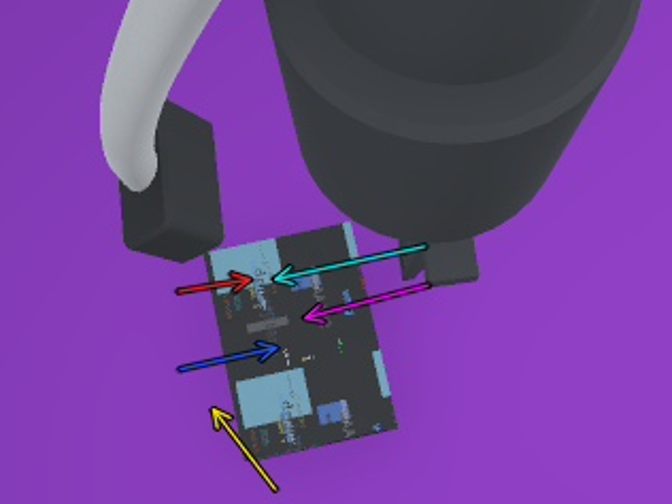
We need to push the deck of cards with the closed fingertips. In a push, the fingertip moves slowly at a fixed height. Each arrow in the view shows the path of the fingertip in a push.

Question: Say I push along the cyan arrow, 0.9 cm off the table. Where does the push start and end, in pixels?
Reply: From (424, 246) to (275, 279)

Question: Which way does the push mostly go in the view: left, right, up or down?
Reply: left

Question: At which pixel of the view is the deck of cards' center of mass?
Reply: (301, 342)

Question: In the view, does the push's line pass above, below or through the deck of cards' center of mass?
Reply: Above it

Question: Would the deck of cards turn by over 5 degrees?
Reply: Yes
